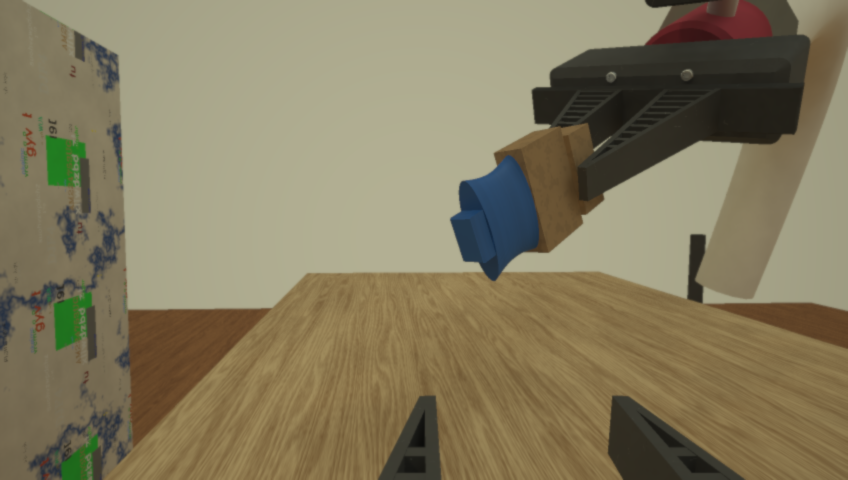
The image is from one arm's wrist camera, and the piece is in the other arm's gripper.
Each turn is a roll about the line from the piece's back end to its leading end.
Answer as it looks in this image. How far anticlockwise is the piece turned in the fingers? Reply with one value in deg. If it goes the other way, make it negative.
12.2

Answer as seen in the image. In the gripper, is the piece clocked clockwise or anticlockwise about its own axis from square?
anticlockwise

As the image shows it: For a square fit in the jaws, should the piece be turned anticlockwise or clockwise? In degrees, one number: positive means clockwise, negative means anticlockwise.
12.2

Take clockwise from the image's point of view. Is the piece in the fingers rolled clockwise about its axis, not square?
no
